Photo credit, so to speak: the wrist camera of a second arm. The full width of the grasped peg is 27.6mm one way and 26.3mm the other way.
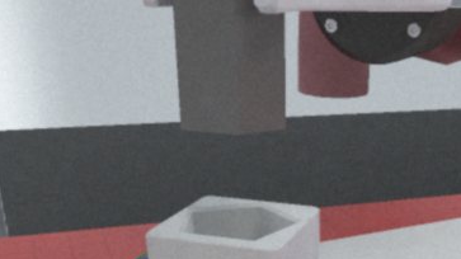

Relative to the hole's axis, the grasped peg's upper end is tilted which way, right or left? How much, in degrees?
0°

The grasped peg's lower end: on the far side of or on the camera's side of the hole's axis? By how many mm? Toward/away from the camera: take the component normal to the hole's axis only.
5.8 mm to the far side

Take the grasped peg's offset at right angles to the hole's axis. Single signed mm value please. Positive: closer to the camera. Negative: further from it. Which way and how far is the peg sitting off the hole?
-5.8

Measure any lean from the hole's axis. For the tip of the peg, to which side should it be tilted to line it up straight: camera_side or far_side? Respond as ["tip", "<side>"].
["tip", "far_side"]

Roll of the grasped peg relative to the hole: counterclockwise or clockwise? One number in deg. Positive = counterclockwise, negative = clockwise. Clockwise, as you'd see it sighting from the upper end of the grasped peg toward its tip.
-6

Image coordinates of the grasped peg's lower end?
[232, 127]

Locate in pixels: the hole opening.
[237, 219]

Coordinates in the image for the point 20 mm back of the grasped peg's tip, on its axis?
[229, 47]

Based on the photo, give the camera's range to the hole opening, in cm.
20.5 cm

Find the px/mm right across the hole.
3.6

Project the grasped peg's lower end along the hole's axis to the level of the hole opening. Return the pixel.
[236, 213]

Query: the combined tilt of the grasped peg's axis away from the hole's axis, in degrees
4
